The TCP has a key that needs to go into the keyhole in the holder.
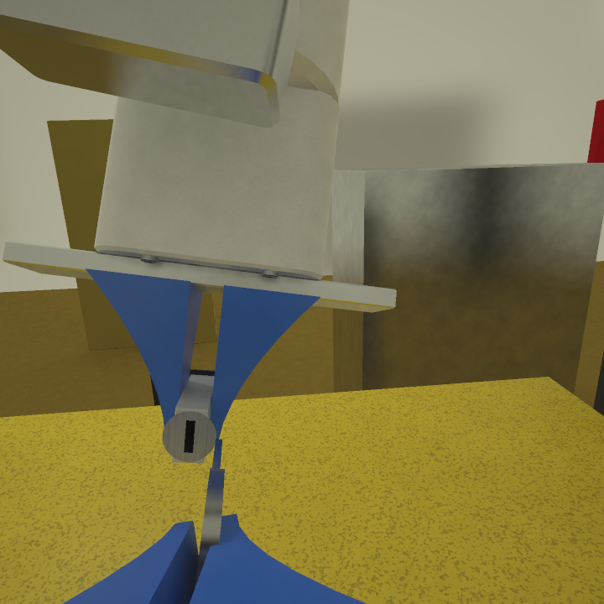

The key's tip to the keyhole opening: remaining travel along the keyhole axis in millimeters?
0.2 mm
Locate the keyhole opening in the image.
[189, 436]
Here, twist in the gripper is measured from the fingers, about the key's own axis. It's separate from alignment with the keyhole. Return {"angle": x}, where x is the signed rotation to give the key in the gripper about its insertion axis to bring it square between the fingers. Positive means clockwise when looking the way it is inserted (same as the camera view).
{"angle": -14}
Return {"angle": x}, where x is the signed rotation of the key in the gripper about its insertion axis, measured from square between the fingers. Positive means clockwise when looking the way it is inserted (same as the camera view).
{"angle": 14}
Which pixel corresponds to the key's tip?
[217, 449]
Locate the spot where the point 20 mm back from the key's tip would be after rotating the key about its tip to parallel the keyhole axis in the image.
[211, 488]
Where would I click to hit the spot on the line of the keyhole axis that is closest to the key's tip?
[189, 437]
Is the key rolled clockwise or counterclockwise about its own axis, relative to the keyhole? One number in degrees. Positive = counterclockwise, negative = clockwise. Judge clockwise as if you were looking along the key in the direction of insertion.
-2
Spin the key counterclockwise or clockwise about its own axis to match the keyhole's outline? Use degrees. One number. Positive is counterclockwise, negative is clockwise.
2
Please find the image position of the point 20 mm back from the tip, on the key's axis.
[214, 485]
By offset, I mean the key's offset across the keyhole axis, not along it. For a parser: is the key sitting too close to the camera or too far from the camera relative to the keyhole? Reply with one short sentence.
It is too far from the camera.
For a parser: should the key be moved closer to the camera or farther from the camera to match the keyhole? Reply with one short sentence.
It should be moved closer to the camera.
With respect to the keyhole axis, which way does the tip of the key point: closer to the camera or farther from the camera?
Farther
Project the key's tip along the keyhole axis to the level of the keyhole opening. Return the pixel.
[217, 449]
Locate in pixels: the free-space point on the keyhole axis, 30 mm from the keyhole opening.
[169, 497]
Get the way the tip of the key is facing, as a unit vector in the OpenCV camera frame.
[-0.15, -0.09, 0.98]
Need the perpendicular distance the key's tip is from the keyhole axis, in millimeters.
8.6
